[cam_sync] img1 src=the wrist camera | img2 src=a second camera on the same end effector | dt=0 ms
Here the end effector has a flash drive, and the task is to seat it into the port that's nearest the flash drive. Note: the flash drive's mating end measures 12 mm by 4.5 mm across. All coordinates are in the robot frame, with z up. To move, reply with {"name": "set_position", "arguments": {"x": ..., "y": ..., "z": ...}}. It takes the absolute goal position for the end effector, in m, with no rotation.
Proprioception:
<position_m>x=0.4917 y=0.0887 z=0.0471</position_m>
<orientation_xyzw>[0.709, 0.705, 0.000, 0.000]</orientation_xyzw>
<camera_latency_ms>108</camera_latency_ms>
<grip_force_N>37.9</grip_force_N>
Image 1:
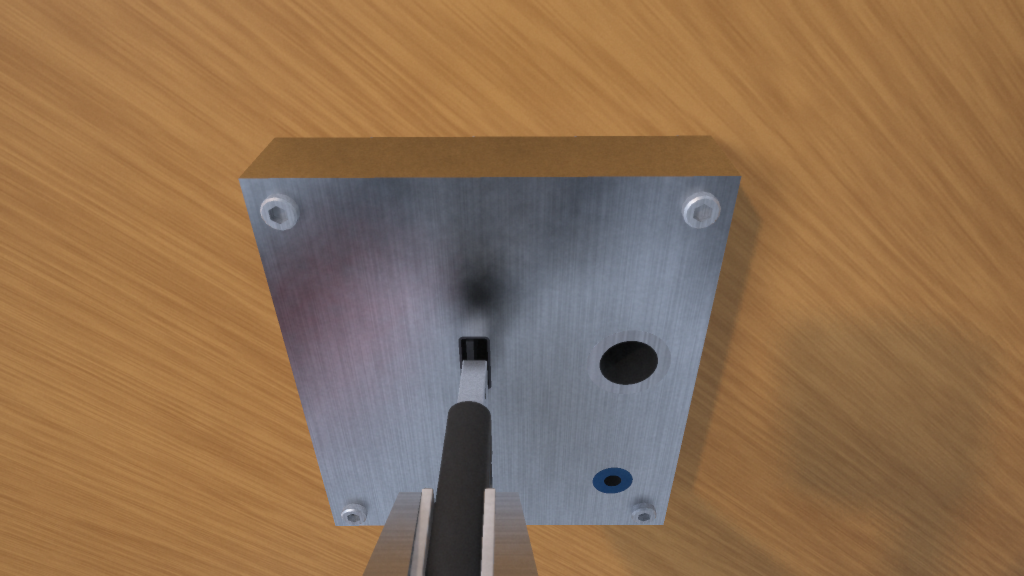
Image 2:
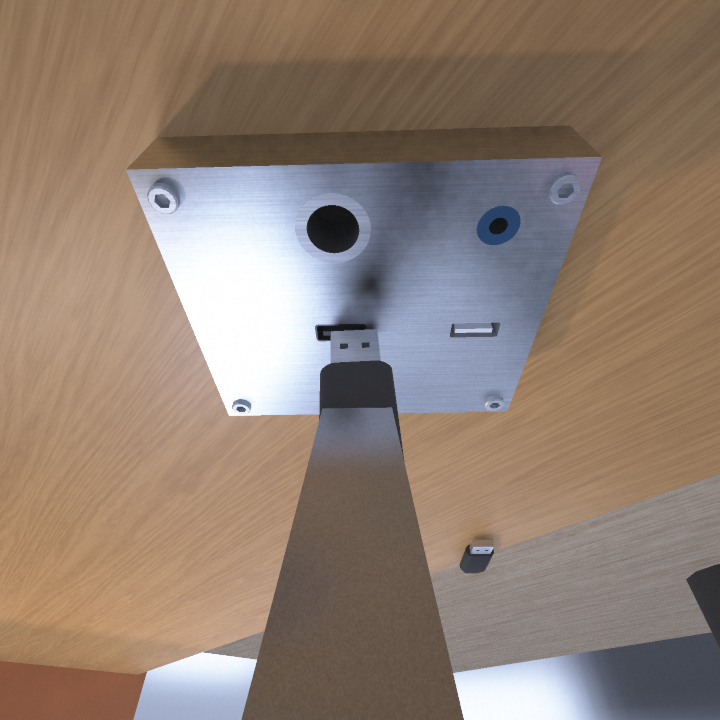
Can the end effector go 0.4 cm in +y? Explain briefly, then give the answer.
Now at x=0.4917 y=0.0887 z=0.0471
Move by x=0.0000 y=0.0040 z=0.0000
x: 0.4917 + 0.0000 = 0.4917
y: 0.0887 + 0.0040 = 0.0927
z: 0.0471 + 0.0000 = 0.0471
=> {"name": "set_position", "arguments": {"x": 0.4917, "y": 0.0927, "z": 0.0471}}

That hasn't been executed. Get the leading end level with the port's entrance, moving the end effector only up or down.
{"name": "set_position", "arguments": {"x": 0.4917, "y": 0.0887, "z": 0.0457}}
